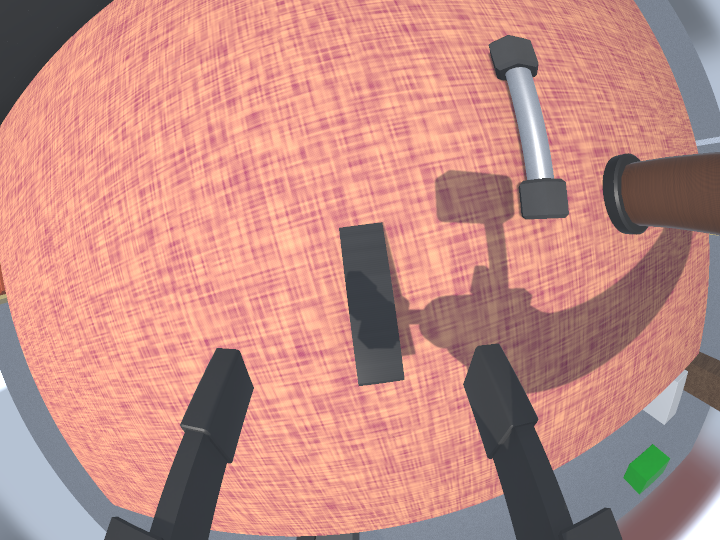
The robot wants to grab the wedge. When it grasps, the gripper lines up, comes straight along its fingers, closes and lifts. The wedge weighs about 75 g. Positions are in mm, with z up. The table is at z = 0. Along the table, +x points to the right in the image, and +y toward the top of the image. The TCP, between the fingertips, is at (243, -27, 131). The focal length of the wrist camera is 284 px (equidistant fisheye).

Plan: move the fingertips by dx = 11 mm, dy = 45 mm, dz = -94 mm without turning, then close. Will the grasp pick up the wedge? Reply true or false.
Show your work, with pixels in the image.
Open fingertips: (312, 236) and (434, 234)
Their height above the table: 37 mm
Way in: clear.
Between the pads: nothing. They close 30 mm short of it.
Answer: false

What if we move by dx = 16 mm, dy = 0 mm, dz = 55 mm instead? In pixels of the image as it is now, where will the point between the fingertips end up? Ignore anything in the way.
(444, 502)

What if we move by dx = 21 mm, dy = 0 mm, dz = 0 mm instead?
(417, 371)
